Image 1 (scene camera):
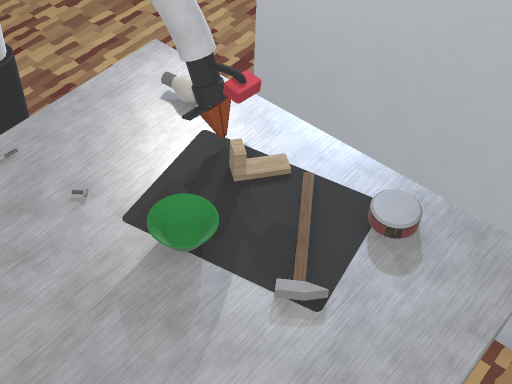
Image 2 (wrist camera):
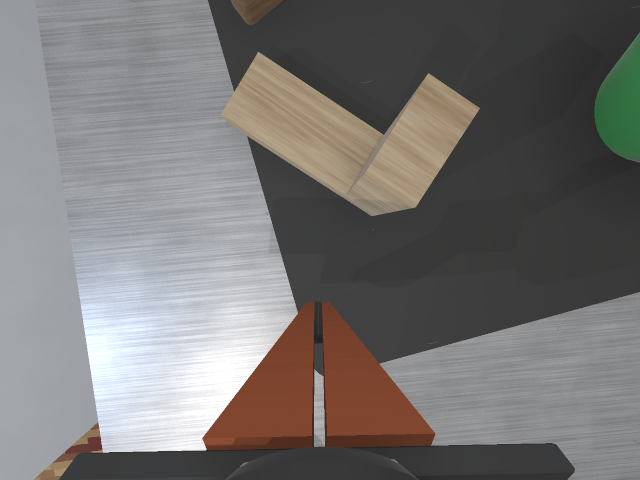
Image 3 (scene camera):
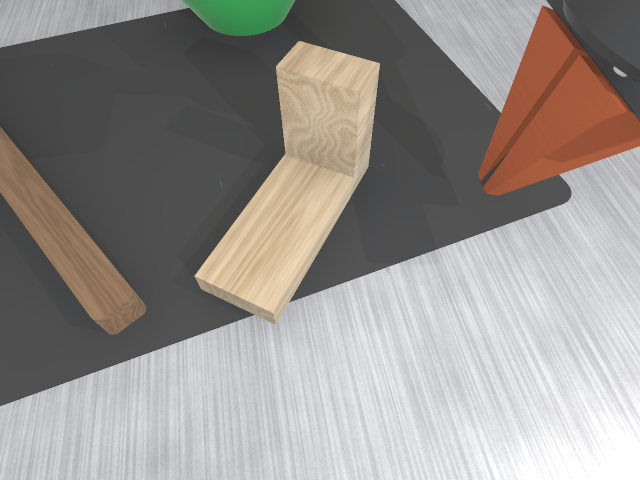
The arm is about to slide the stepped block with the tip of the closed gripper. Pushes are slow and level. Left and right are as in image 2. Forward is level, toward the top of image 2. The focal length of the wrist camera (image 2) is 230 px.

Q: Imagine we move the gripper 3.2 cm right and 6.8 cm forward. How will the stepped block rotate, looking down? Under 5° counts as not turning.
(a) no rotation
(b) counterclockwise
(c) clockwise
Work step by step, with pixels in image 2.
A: The push goes from (318, 305) to (376, 181).
In image 2, it goes mostly up.
The center of mass is at (349, 148).
The push's line passes right of the center of mass.
Pushing up, right of the center of mass, turns it counterclockwise.
Answer: b

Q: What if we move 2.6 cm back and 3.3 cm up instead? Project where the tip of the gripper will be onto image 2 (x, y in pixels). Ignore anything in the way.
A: (318, 394)
